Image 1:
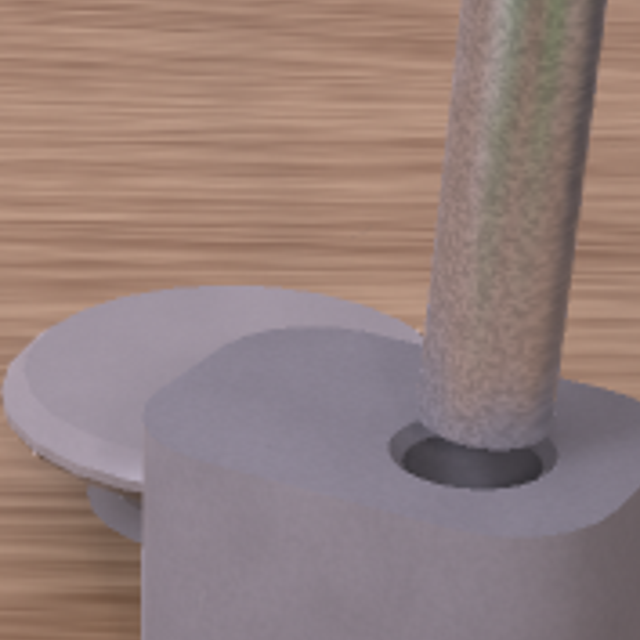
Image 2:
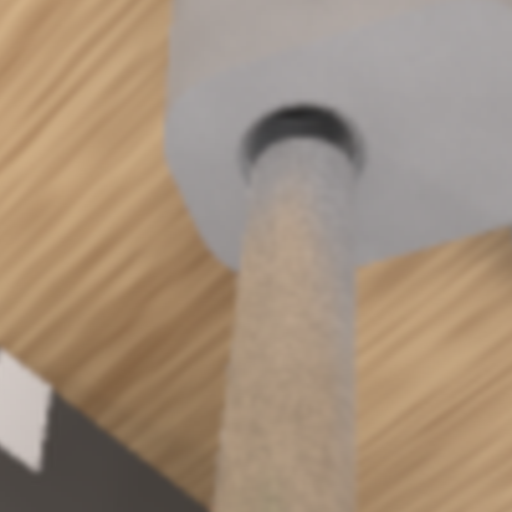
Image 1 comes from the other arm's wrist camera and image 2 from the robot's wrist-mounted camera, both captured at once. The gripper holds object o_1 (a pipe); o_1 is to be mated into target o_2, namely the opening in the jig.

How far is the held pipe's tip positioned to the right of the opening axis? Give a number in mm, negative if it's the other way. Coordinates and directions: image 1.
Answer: 1.0

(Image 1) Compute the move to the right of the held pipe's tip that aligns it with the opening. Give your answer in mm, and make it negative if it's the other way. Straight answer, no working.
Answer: -1.0

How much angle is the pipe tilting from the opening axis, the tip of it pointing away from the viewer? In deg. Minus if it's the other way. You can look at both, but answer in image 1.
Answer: 3

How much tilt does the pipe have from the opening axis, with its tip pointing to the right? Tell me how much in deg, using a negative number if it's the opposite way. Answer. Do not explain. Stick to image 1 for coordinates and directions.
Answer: -4

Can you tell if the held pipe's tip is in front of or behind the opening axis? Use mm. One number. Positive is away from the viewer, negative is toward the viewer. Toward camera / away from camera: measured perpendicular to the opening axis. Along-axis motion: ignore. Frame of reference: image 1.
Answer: 1.1
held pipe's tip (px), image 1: [484, 414]
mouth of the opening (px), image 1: [473, 450]
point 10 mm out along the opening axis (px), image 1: [476, 362]
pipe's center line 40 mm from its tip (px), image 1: [527, 58]
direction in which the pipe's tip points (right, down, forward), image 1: [-0.07, 0.94, 0.33]
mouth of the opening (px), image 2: [302, 156]
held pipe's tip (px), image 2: [303, 181]
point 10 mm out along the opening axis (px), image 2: [306, 201]
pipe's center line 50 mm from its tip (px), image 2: [286, 480]
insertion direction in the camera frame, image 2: [0.02, -0.52, 0.85]
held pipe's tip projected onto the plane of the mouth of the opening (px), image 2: [302, 165]
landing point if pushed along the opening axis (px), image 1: [483, 446]
